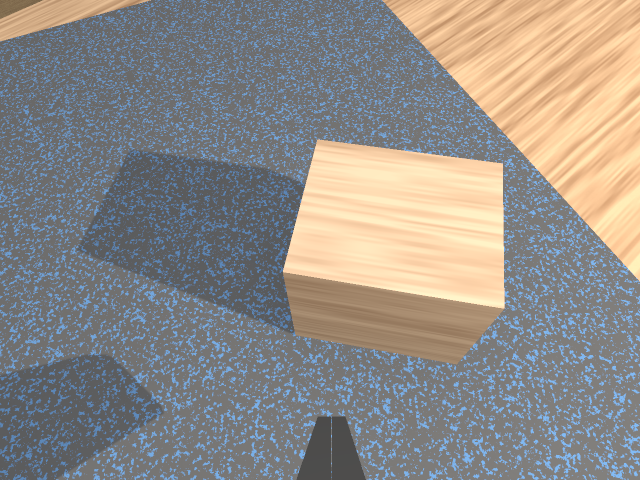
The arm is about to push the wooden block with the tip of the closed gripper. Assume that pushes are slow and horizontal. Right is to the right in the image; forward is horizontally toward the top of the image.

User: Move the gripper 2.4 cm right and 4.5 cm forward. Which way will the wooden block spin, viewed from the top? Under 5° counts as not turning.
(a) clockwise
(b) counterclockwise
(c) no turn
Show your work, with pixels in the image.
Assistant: The push goes from (331, 439) to (406, 281).
In the image, it goes mostly up.
The center of mass is at (390, 256). Projected to the push's height, it's at (395, 232).
The push's line passes right of the center of mass.
Pushing up, right of the center of mass, turns it counterclockwise.
Answer: b

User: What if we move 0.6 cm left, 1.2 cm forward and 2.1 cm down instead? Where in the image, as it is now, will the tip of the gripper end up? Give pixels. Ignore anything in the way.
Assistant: (310, 406)

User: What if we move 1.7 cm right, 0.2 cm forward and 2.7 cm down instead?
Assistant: (386, 445)
